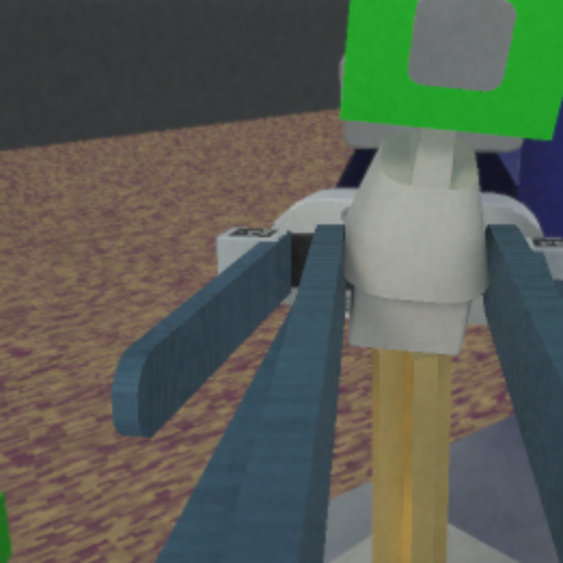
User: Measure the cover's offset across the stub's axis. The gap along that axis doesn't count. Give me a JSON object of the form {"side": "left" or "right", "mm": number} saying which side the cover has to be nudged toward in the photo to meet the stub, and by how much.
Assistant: {"side": "right", "mm": 1.4}
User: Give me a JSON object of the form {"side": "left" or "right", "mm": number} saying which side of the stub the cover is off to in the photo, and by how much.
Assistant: {"side": "left", "mm": 1.4}
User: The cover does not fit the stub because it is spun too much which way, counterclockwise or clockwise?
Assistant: clockwise
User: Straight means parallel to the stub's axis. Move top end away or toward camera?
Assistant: away
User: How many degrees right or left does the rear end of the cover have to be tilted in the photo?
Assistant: 7° left.
